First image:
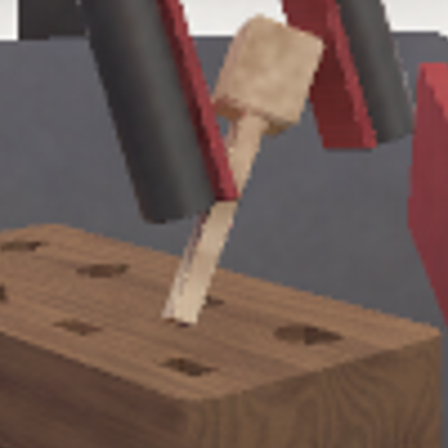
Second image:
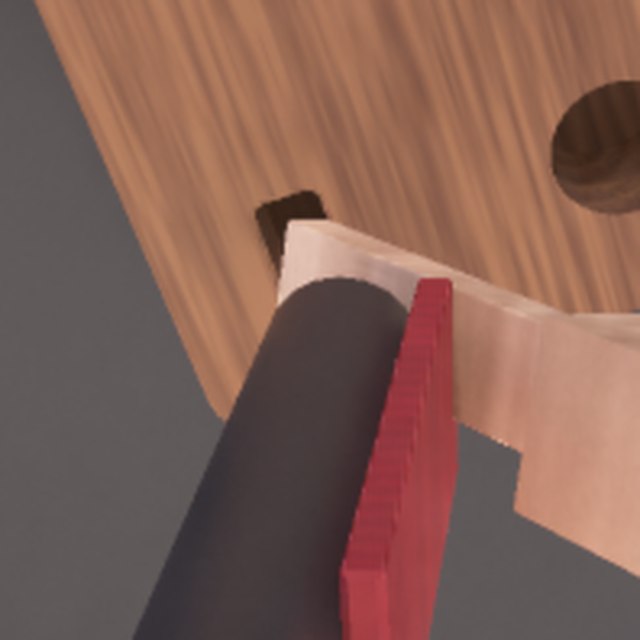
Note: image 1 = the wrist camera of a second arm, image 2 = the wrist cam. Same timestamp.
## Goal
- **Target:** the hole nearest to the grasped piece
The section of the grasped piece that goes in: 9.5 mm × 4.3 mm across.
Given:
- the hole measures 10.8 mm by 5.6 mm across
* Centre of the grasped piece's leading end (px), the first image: [177, 322]
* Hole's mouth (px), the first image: [186, 365]
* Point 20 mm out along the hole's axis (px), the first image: [183, 248]
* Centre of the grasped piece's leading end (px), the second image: [303, 277]
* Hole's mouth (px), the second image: [304, 252]
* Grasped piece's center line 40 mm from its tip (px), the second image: [625, 417]
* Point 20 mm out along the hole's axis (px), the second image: [327, 377]
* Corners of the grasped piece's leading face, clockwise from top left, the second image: [288, 219], [333, 220], [318, 332], [273, 334]
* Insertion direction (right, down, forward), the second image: [-0.23, -0.48, 0.85]
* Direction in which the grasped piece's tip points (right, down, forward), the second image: [-0.65, -0.23, 0.72]
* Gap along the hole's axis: 7 mm
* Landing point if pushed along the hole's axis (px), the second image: [296, 236]
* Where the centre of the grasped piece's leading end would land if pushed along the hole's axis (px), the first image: [178, 363]
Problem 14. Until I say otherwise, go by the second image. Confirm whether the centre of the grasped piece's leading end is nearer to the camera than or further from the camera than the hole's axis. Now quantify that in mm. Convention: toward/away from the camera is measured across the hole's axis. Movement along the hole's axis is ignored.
Nearer, 2 mm
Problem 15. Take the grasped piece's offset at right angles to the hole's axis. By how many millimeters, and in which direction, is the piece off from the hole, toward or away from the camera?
2 mm toward the camera
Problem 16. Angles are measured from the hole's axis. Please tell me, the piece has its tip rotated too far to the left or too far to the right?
Too far to the left.
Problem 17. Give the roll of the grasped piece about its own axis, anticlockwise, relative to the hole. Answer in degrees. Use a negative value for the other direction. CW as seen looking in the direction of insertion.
-31
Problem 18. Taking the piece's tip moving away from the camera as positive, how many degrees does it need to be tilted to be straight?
-8°
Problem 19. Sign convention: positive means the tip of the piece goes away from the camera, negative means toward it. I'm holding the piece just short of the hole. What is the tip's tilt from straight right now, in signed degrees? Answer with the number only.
8
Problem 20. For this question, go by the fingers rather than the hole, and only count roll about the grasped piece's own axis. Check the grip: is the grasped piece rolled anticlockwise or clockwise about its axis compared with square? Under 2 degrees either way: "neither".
Clockwise
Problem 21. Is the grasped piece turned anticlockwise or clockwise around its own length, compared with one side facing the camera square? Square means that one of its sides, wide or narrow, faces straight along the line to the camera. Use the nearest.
Anticlockwise
